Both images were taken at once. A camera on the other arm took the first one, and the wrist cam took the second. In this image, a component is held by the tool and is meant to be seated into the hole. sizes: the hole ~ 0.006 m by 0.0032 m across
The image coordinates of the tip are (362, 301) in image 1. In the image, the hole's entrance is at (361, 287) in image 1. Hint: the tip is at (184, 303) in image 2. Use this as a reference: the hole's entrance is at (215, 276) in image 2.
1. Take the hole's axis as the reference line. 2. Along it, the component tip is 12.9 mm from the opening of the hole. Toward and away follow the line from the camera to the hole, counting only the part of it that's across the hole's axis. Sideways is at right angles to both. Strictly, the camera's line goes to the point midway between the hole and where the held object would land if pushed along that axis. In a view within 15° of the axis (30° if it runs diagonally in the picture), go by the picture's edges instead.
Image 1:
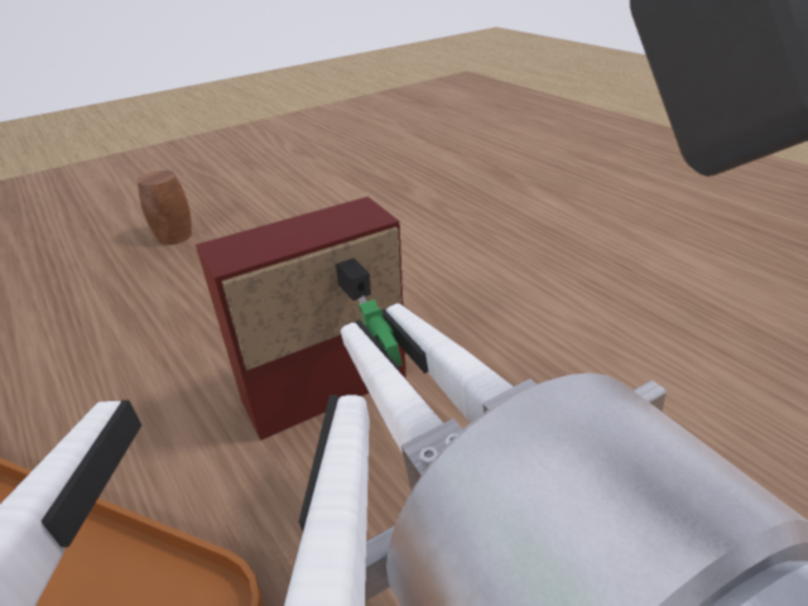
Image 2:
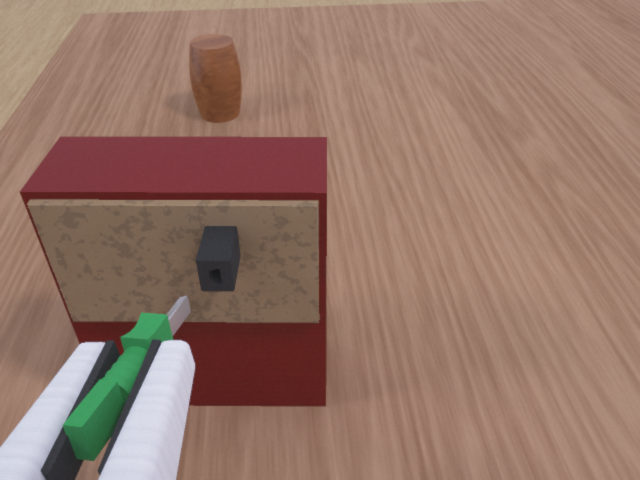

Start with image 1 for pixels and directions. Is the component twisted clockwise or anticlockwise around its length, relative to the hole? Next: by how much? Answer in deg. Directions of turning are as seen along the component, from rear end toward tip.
anticlockwise, 6°
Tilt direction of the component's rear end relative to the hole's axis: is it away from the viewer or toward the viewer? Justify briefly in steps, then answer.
If it were straight, the component would be seen about 42° from end-on
It's seen about 28° from end-on
Its rear end leans 42 - 28 = 14° toward the viewer, so its tip points away from the viewer
Final answer: toward
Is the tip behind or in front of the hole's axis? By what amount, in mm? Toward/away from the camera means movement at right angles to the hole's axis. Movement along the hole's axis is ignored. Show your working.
Image 1: tip at (362, 301), hole at (361, 287)
Image 2: tip at (184, 303), hole at (215, 276)
Let g be the gap along the axis, d the offset away from image 1's camera, and s the offset to the right in image 1
s ≈ -4.1 mm
In image 1 it looks 4.8 mm out along the axis: 0.66 g + 0.75 d + 0.01 s = 4.8
In image 2 it looks -6.2 mm across the axis (right is positive): 0.72 d + 0.7 s = -6.2
Solving: g = 12.6 mm, d = -4.6 mm
Final answer: in front, 4.6 mm
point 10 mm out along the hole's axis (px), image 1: (371, 298)
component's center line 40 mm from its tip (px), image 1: (387, 344)
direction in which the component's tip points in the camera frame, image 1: [-0.30, -0.40, 0.87]
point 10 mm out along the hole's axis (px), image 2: (209, 301)
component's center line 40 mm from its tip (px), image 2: (103, 410)
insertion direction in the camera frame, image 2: [0.01, -0.63, 0.78]
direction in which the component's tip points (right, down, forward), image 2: [0.22, -0.46, 0.86]
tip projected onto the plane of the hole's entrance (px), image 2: (193, 271)
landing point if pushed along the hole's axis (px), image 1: (349, 287)
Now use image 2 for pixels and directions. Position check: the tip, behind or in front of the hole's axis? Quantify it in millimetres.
in front, 0.2 mm
